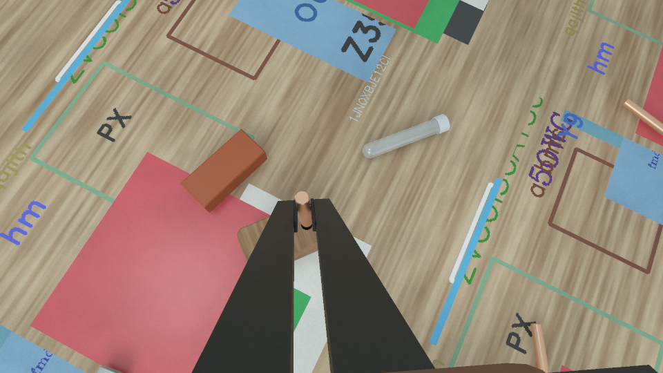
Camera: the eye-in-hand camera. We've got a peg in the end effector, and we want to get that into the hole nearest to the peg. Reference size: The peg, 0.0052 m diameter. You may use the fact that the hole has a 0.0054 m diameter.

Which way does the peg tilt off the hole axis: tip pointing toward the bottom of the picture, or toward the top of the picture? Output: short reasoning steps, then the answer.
Tip at (306, 221)
30 mm back along its center line: (303, 204)
If it were straight, that would be at (307, 206)
The difference has a component of 2.4 px toward the top of the picture
At about 2.66 px/mm, that's 2.4 / 2.66 = 0.9 mm
Its rear end leans asin(0.9 / 30) = 2° that way, so its tip points toward the bottom of the picture
Final answer: Down

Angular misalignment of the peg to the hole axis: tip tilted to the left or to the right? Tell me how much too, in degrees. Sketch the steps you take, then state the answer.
Tip at (306, 221)
30 mm back along its center line: (303, 204)
If it were straight, that would be at (307, 206)
The difference has a component of 4.2 px to the left
At about 2.72 px/mm, that's 4.2 / 2.72 = 1.5 mm
Its rear end leans asin(1.5 / 30) = 3° that way, so its tip points to the right
Final answer: Right, 3°

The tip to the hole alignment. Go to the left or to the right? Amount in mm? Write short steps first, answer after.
Tip at (306, 221), hole at (306, 224)
Gap along the axis ≈ 6.8 mm
Pushed straight in, it lands at (306, 224)
Its miss has a component of 0.1 px to the left
Scale that way ≈ 2.22 px/mm
Offset = 0.1 / 2.22 = 0.0 mm
Final answer: 0.0 mm

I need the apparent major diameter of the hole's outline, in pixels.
12 px

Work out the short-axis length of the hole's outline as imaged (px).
12 px

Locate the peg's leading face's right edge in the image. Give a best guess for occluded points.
(312, 221)

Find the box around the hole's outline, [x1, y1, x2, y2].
[300, 218, 312, 230]

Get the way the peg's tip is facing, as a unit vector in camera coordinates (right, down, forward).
[-0.01, 0.29, 0.96]

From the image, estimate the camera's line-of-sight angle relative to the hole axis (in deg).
10°
